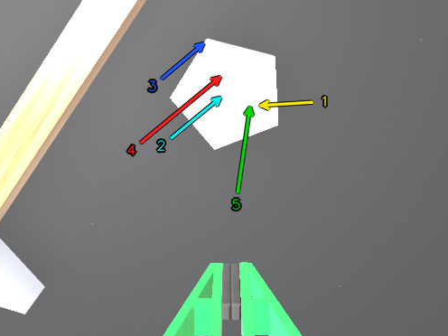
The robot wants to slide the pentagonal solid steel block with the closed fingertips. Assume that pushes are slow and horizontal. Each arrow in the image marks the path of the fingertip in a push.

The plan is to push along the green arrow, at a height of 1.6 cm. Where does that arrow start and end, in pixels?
From [237, 192] to [249, 107]

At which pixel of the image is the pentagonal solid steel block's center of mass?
[228, 92]

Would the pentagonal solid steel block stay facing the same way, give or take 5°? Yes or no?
No
